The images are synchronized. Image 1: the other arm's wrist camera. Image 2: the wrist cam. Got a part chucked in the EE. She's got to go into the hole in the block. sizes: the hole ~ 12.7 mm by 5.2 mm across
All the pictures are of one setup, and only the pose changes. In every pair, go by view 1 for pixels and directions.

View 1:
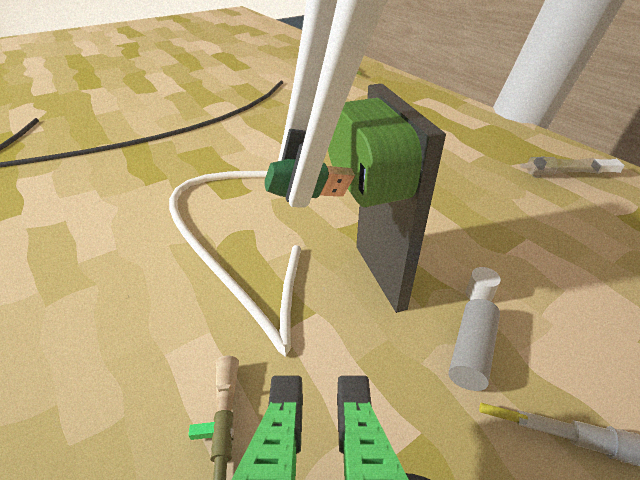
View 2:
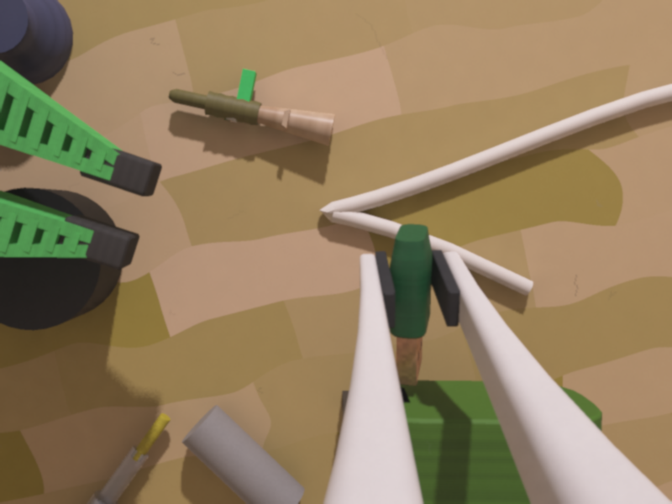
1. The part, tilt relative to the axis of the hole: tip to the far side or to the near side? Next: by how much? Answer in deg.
far side, 12°

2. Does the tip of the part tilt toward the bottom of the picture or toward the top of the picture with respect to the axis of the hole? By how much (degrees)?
down, 13°

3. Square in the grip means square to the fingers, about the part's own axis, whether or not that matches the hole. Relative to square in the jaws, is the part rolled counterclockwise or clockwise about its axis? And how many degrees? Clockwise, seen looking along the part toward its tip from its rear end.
clockwise, 13°

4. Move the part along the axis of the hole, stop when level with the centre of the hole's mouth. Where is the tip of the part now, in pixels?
(358, 180)

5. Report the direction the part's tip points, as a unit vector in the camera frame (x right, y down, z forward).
[0.90, 0.00, 0.44]

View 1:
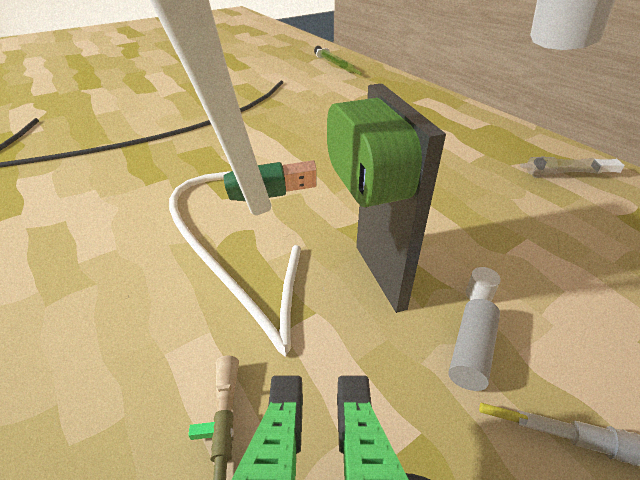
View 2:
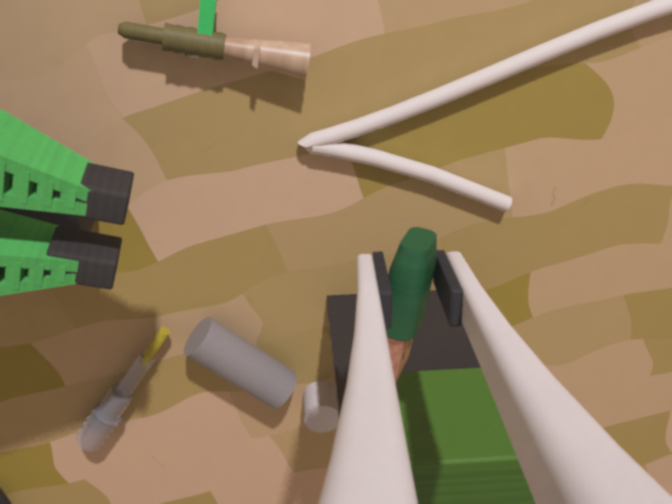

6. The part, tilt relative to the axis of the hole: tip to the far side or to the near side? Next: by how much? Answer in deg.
near side, 8°

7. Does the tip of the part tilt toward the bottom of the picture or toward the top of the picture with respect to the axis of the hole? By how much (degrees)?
down, 1°

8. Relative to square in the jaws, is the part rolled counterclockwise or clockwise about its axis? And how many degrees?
clockwise, 22°

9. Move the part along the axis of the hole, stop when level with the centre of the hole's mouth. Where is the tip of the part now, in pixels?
(362, 165)

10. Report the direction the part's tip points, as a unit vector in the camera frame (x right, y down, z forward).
[0.98, -0.17, 0.10]

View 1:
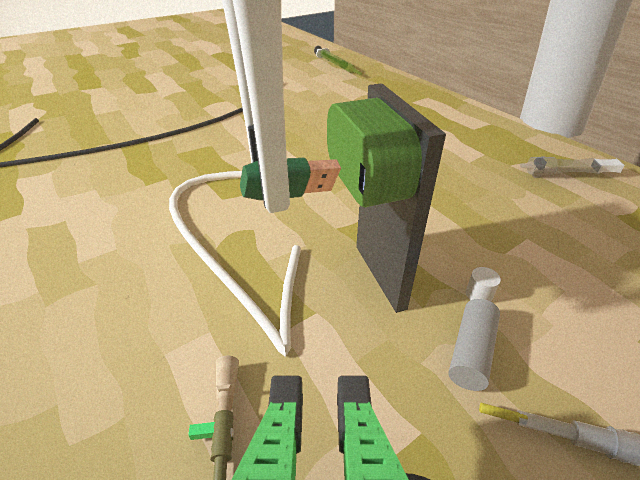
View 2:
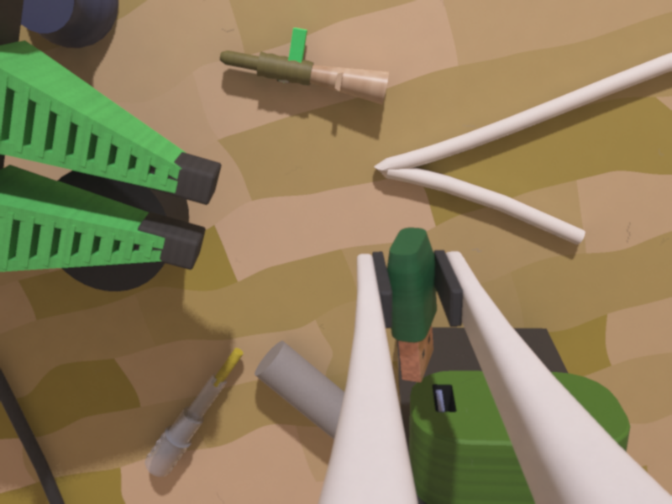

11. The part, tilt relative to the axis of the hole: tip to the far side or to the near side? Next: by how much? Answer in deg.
far side, 10°

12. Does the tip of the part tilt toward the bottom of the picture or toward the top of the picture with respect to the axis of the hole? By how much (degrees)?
down, 5°

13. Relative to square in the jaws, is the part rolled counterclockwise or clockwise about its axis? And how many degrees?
clockwise, 21°

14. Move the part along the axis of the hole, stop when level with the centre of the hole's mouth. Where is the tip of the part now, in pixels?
(370, 168)

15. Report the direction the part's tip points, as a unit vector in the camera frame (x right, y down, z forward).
[0.90, -0.13, 0.41]

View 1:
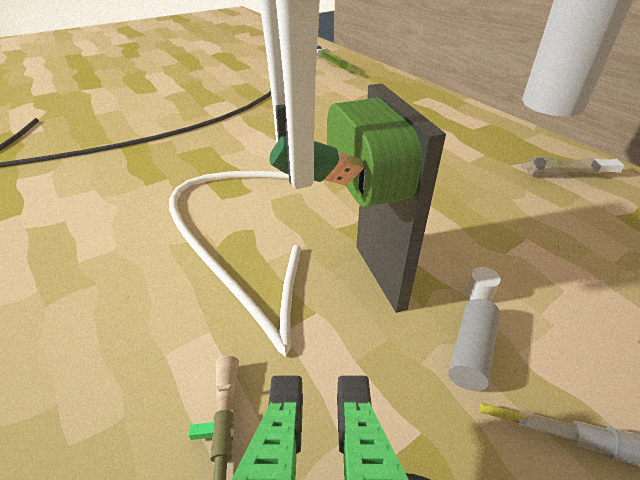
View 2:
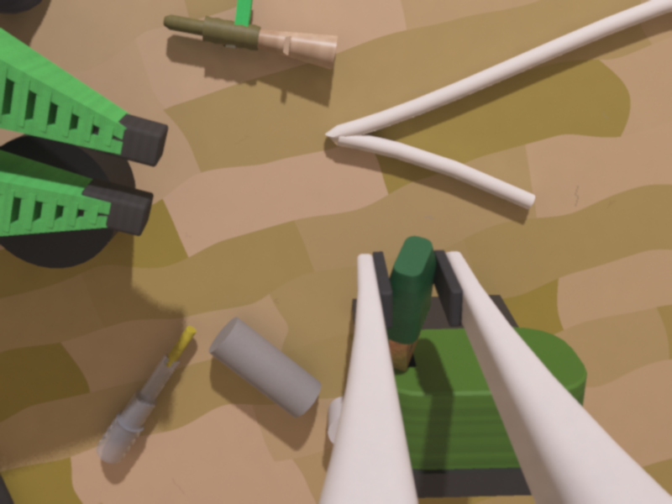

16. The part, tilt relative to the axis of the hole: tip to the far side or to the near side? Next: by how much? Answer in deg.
far side, 16°

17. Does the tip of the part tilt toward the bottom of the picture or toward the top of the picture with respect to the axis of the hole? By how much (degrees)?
down, 21°

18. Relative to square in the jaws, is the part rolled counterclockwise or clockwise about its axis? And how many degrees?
clockwise, 23°

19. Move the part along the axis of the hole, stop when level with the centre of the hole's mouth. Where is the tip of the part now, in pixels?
(362, 171)

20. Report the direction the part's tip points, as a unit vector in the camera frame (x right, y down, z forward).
[0.85, 0.14, 0.50]

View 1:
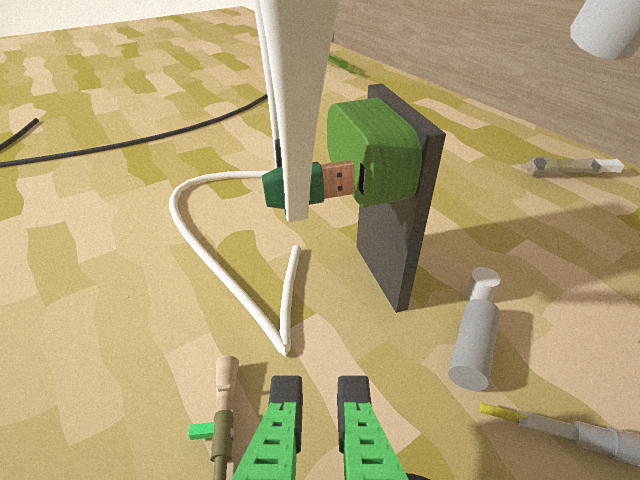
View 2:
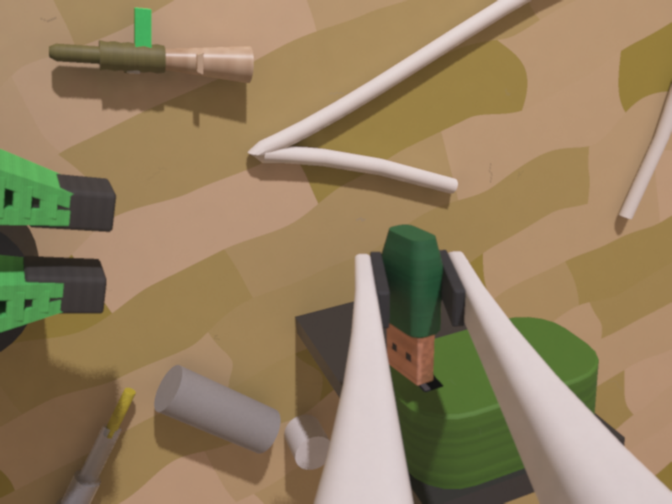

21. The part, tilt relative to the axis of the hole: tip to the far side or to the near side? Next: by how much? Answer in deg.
near side, 5°

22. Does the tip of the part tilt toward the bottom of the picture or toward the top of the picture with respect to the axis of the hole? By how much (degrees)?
down, 1°

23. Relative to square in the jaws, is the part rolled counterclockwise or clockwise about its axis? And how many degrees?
counterclockwise, 30°

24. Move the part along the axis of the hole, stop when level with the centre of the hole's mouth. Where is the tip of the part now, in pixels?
(368, 174)

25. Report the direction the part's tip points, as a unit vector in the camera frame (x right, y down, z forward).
[0.97, -0.18, 0.15]

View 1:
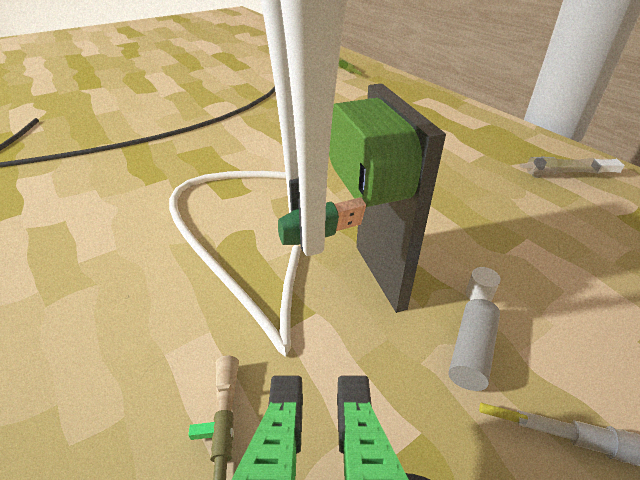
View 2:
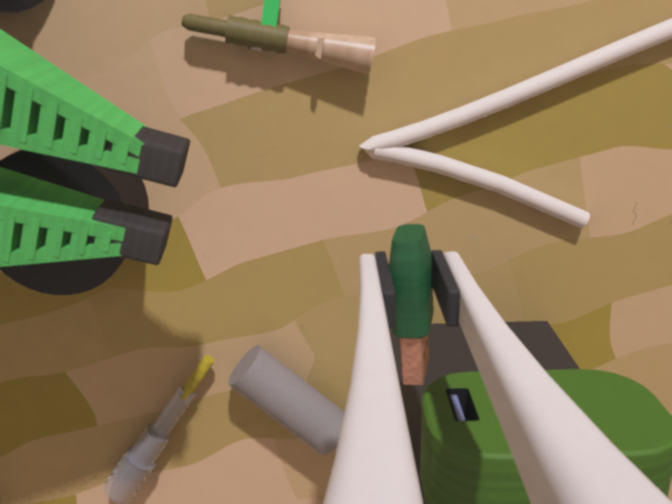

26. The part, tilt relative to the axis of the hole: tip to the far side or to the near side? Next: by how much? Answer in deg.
far side, 3°

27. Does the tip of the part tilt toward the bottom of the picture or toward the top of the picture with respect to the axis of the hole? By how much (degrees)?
up, 2°

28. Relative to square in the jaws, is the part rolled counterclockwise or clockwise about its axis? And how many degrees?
clockwise, 14°

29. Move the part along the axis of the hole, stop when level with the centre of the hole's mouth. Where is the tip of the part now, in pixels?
(369, 209)

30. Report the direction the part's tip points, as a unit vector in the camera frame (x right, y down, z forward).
[0.92, -0.25, 0.28]
